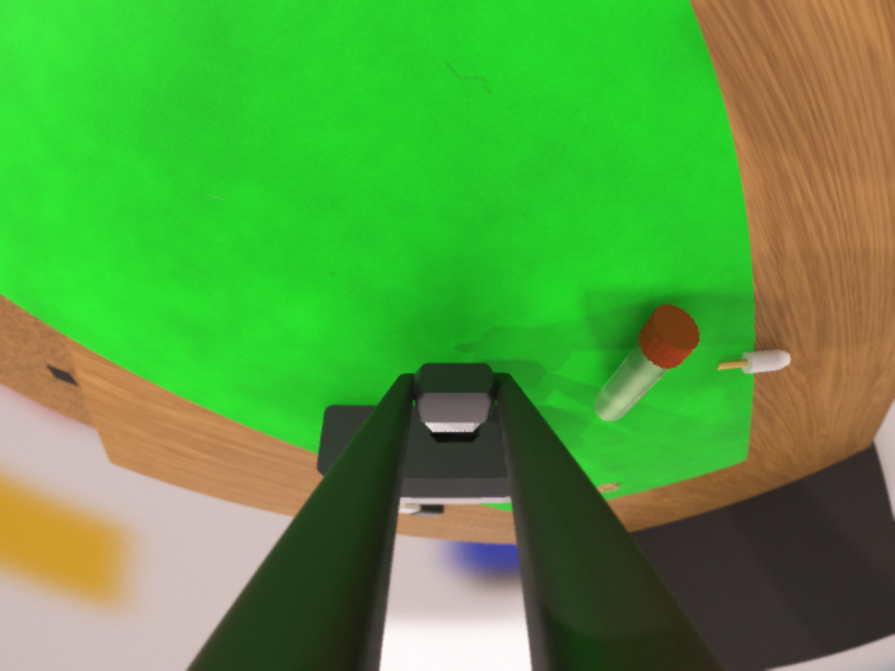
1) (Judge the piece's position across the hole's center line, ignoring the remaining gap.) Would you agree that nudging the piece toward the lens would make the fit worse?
Yes
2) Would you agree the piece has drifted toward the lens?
Yes
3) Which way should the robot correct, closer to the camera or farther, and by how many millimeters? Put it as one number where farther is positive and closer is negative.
+5 mm
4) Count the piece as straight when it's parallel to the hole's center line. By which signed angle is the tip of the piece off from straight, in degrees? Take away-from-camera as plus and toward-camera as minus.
+5°
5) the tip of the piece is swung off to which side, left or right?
left
